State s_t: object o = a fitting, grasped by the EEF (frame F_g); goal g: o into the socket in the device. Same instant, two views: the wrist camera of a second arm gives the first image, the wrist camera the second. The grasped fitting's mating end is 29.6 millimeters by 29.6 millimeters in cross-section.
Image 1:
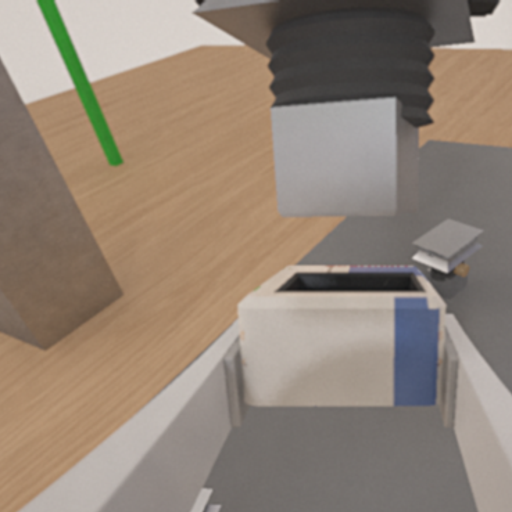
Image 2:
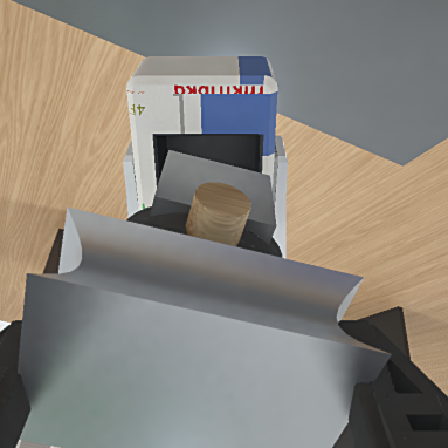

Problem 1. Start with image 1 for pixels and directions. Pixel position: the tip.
(353, 214)
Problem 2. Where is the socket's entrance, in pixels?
(352, 280)
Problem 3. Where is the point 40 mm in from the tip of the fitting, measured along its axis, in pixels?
(348, 47)
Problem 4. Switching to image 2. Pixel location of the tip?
(207, 202)
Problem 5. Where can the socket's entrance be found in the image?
(208, 182)
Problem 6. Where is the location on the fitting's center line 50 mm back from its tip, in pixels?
(191, 346)
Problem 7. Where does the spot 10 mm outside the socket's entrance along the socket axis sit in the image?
(207, 198)
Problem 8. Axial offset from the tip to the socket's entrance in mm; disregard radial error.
17.2 mm
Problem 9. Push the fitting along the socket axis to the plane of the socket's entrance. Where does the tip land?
(209, 173)
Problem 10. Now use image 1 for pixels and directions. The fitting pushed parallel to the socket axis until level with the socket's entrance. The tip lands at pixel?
(354, 279)
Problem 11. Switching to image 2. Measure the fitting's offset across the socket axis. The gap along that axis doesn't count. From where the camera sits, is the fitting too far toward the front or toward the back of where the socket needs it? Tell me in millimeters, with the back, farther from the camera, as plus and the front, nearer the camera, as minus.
-3.3 mm
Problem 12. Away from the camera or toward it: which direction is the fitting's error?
Toward the camera.
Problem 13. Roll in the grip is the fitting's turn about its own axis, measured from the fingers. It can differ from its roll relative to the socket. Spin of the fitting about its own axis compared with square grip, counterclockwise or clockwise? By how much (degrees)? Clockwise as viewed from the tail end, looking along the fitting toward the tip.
Clockwise, 15°
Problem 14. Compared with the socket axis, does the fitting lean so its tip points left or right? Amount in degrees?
Right, 1°
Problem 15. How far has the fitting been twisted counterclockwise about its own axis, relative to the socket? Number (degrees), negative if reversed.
-15
